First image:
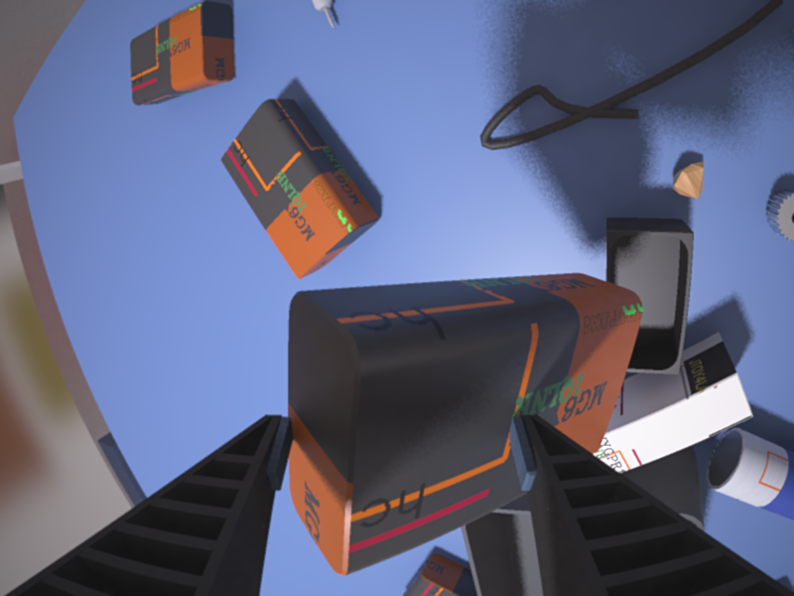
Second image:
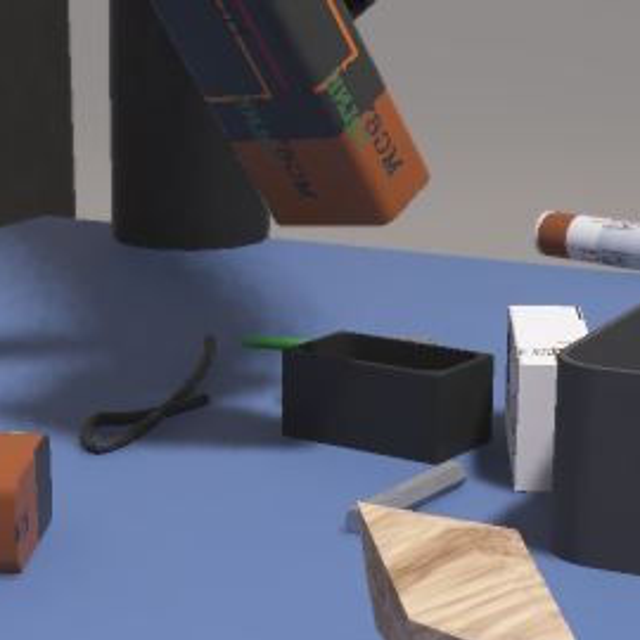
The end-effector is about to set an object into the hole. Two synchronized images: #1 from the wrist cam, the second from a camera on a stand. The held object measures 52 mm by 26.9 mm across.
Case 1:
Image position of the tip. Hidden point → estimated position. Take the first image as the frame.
(585, 366)

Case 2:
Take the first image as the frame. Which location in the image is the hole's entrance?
(647, 306)

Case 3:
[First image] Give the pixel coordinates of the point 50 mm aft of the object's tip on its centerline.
(460, 407)

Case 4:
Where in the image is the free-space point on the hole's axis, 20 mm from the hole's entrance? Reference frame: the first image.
(650, 326)

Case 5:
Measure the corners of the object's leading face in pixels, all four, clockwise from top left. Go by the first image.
(570, 271), (645, 297), (595, 457), (534, 419)

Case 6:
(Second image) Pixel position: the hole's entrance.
(387, 351)

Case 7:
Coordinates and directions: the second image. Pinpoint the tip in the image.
(352, 200)

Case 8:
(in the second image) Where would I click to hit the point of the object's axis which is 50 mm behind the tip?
(279, 63)

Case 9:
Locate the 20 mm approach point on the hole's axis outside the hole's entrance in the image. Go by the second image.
(388, 290)

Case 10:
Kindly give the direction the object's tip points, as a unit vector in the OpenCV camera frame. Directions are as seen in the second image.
[0.44, 0.71, 0.56]

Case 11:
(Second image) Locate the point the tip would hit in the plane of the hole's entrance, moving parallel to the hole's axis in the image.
(350, 364)

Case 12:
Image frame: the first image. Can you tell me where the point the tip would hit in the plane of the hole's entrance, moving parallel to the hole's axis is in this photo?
(593, 304)

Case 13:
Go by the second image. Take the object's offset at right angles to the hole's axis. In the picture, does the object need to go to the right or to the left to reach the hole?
It needs to go to the right.

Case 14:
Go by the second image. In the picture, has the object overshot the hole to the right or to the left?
It has overshot to the left.

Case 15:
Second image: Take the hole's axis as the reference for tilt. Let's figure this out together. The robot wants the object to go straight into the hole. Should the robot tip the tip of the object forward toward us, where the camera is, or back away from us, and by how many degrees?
Forward toward us, 19 degrees.

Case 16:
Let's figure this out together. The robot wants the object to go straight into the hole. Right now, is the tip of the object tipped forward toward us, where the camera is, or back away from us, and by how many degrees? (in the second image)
Back away from us, 19 degrees.

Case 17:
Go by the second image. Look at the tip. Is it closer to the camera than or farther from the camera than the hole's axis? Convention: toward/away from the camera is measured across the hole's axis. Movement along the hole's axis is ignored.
closer

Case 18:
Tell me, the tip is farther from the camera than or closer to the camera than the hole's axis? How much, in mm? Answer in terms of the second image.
closer, 18 mm

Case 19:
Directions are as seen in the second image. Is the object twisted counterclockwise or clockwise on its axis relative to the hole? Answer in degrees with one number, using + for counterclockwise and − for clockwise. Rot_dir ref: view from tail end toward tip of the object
-9

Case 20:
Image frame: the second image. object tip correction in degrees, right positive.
-26

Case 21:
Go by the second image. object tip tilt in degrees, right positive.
26
